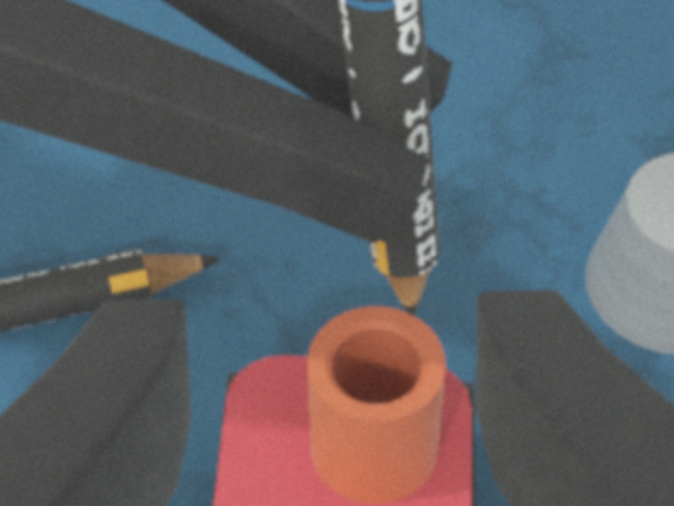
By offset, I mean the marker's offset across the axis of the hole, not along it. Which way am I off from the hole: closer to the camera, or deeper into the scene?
Deeper into the scene.
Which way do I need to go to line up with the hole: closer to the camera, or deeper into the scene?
Closer to the camera.
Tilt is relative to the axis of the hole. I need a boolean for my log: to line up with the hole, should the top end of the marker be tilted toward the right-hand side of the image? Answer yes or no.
yes
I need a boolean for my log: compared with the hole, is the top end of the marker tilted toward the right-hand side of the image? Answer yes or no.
no
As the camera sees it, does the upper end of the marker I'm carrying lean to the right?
No
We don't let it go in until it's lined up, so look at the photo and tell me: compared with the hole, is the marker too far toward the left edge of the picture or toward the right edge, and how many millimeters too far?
Toward the right edge, 6 mm
